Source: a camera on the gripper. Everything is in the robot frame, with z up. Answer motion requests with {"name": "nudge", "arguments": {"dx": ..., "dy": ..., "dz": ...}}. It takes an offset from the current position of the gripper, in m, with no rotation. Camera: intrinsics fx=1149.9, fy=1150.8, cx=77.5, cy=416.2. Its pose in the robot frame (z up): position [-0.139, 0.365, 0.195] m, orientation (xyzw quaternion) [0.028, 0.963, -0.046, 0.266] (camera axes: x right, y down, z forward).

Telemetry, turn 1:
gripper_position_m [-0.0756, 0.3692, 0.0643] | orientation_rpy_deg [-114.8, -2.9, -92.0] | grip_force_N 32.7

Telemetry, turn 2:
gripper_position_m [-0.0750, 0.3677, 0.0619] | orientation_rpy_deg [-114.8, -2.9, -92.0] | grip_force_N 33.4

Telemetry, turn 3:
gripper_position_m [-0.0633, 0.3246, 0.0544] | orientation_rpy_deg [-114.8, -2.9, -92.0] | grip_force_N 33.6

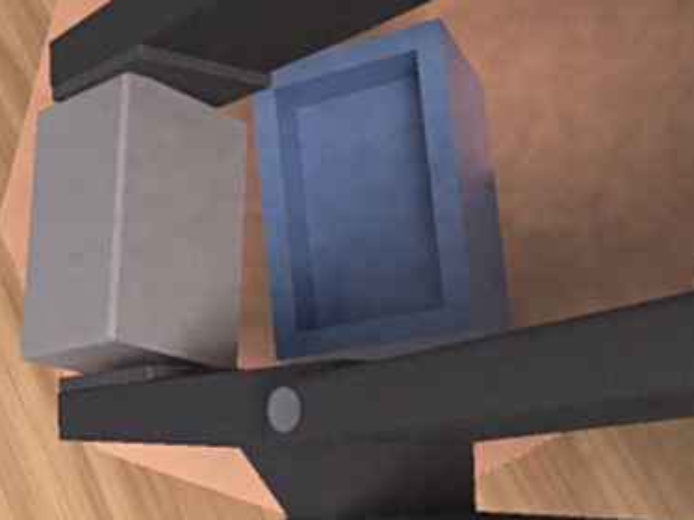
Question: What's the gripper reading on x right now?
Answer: -0.0633 m

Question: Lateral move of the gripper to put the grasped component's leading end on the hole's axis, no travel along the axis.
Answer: {"name": "nudge", "arguments": {"dx": -0.0196, "dy": -0.0097, "dz": 0.0000}}

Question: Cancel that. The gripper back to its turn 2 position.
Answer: {"name": "nudge", "arguments": {"dx": -0.0117, "dy": 0.0431, "dz": 0.0075}}

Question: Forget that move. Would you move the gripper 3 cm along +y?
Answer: {"name": "nudge", "arguments": {"dx": 0.0000, "dy": 0.0300, "dz": 0.0000}}
